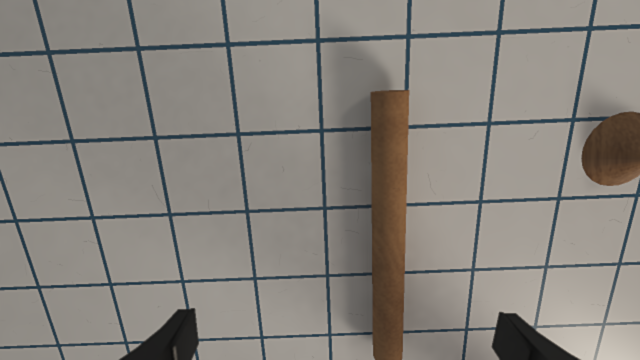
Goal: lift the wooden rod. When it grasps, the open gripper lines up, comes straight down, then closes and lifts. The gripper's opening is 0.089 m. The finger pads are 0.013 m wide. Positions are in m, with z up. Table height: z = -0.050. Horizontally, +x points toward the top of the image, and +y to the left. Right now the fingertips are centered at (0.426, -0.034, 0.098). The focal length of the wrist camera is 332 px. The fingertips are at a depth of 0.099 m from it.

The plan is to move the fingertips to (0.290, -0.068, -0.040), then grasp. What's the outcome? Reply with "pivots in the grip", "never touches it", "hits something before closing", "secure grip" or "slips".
secure grip
